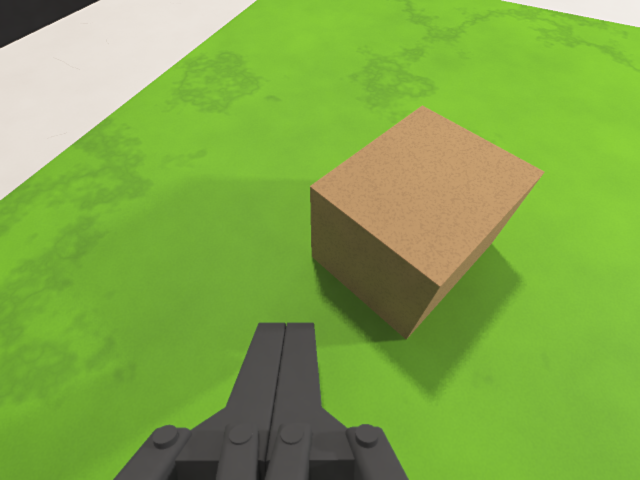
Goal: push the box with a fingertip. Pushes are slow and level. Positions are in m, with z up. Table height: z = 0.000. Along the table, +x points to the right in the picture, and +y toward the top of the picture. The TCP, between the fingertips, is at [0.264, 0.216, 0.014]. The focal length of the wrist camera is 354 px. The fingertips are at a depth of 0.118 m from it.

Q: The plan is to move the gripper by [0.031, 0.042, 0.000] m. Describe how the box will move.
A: It slides, and turns clockwise by about 10° (seen from above).
